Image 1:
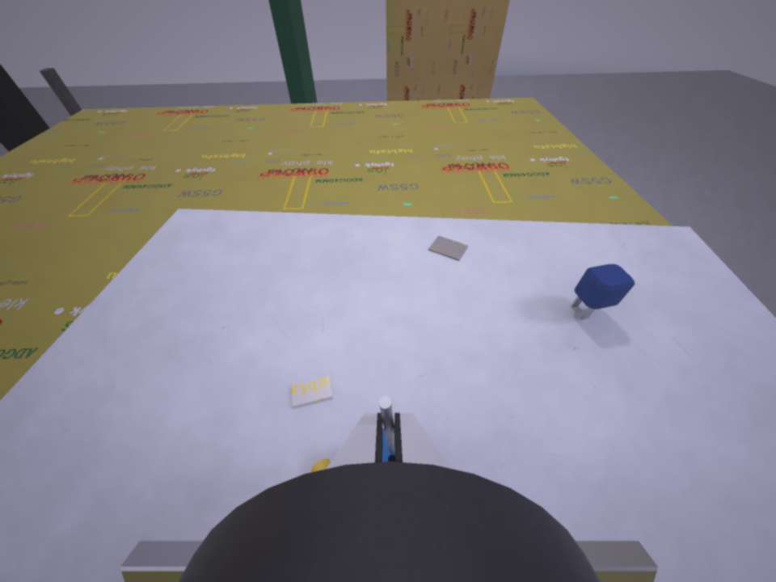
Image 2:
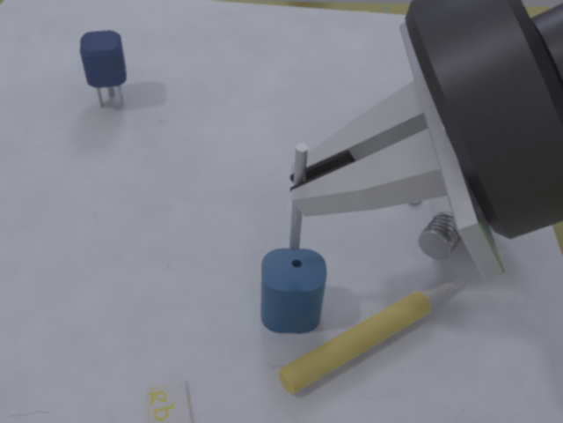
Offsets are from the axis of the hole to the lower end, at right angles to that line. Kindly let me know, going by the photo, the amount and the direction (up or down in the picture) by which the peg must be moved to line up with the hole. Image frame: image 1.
Down, 1.6 mm
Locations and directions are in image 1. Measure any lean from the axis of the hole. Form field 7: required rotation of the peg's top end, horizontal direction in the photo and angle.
Right, 3°
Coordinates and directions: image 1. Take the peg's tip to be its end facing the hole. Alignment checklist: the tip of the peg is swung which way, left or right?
right
